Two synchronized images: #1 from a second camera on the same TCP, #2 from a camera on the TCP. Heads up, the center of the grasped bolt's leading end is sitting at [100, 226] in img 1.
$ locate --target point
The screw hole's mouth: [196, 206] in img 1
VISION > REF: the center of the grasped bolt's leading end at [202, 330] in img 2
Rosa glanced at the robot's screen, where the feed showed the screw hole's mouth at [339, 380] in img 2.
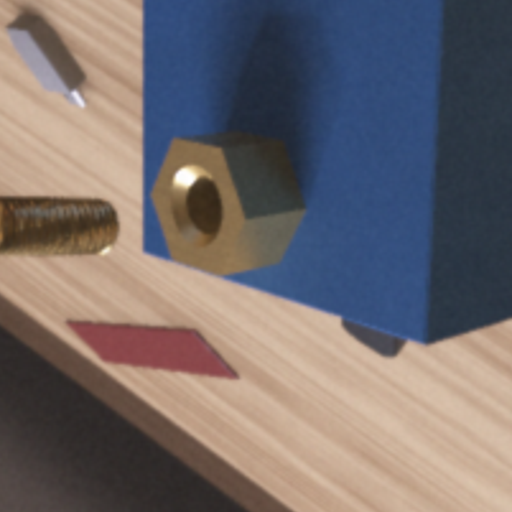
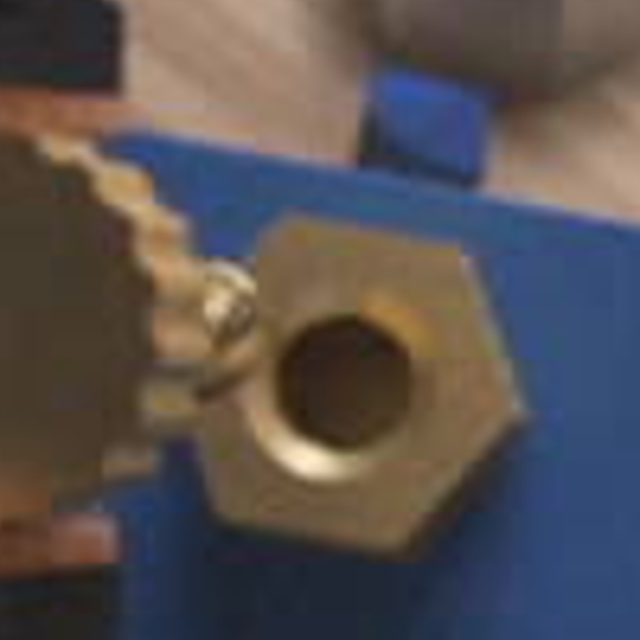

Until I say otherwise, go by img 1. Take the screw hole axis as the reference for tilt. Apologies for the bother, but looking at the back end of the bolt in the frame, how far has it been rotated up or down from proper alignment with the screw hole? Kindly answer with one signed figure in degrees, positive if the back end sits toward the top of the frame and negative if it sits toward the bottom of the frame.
+7°

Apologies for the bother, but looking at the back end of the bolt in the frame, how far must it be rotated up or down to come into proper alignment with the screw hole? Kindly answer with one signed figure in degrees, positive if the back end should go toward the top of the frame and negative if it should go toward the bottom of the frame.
-7°

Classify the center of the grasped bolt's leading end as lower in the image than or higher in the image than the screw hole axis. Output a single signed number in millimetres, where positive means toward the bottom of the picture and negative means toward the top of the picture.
+1

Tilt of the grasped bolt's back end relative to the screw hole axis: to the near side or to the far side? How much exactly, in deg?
11° to the near side

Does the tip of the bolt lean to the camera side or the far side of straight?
It leans to the far side, by 11°.

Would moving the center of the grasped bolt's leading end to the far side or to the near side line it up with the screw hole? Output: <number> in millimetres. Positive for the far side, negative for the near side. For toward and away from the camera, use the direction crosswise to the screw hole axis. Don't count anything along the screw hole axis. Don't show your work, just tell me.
+5
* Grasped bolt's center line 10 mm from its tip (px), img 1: [45, 226]
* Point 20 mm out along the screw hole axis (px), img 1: [86, 224]
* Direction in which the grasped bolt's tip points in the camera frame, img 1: [0.59, 0.02, 0.81]
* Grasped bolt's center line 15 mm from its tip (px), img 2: [102, 329]
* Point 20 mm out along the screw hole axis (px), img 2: [296, 334]
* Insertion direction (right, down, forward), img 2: [-0.06, 0.17, 0.98]
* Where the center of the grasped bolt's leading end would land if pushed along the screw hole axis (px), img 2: [258, 378]
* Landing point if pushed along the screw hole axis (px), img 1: [217, 206]

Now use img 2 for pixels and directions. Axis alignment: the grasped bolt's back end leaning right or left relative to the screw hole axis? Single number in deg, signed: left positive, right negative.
+10

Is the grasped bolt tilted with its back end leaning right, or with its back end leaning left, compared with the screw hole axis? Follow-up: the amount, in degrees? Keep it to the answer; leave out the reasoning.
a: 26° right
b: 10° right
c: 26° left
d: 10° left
d
